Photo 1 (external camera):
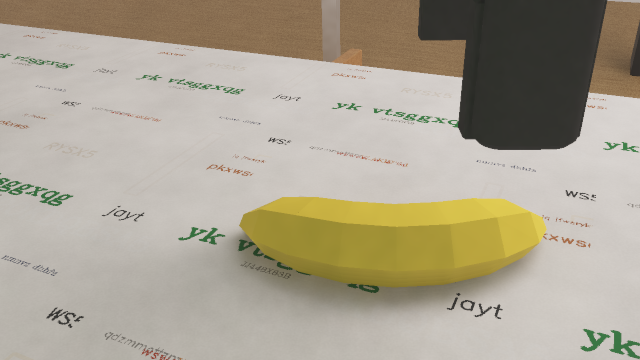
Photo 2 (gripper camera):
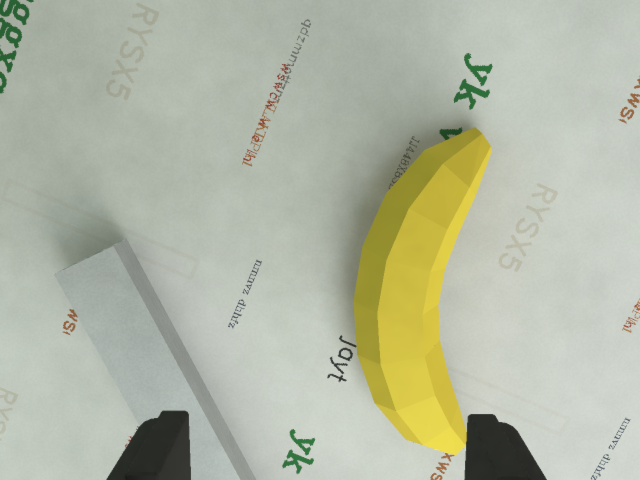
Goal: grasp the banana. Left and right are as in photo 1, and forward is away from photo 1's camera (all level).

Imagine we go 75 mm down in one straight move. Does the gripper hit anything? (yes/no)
yes
